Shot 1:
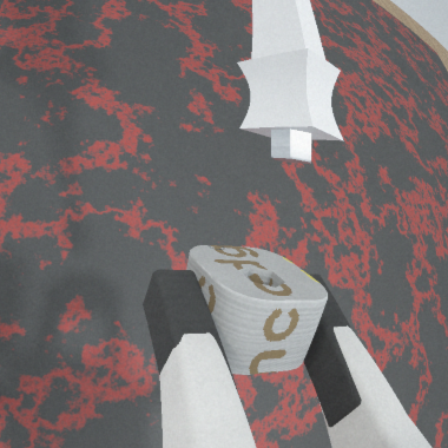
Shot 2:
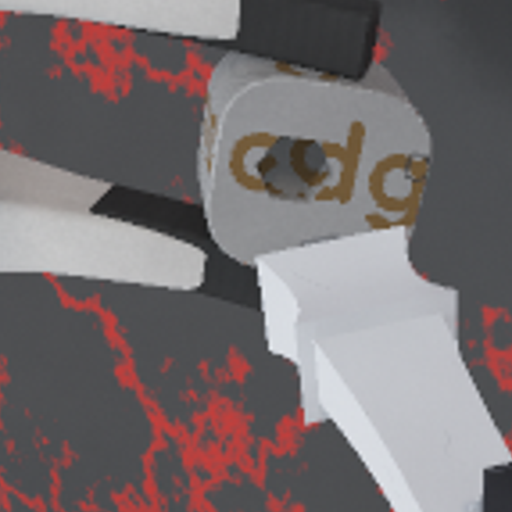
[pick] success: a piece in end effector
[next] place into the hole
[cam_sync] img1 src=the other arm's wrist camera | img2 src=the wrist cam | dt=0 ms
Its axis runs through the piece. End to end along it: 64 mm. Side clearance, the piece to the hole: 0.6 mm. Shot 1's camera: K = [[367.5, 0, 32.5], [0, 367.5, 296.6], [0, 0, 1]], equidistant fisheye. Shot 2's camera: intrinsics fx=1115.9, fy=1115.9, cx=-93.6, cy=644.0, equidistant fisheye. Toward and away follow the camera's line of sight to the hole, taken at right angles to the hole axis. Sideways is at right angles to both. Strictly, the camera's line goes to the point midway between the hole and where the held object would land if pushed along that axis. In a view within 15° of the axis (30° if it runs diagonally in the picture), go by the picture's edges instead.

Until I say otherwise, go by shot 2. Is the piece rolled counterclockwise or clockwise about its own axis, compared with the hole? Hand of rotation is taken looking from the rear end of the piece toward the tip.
counterclockwise
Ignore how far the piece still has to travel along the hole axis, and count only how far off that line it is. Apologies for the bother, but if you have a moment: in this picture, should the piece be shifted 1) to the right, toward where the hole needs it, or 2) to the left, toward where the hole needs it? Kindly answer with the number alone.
1
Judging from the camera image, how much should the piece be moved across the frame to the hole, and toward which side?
1 mm toward the right
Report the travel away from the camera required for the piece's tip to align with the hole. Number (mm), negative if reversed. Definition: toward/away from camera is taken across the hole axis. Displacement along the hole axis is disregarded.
-1
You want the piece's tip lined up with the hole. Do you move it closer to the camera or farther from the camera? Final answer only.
closer
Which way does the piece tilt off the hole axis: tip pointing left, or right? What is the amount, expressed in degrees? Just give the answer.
left, 8.5°
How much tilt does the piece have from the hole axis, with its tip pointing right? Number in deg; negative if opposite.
-8.5
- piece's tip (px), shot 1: (291, 160)
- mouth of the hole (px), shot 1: (262, 276)
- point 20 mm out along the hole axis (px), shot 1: (282, 176)
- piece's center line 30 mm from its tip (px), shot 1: (282, 12)
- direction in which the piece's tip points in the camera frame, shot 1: [0.01, 0.95, 0.31]
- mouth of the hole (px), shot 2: (295, 170)
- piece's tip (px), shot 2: (321, 265)
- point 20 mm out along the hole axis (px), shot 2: (320, 240)
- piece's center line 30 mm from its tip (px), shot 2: (421, 428)
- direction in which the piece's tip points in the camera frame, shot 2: [-0.02, -0.74, 0.68]
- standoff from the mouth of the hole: 23 mm
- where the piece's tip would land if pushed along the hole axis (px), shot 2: (292, 181)
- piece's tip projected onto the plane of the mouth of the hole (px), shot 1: (268, 276)
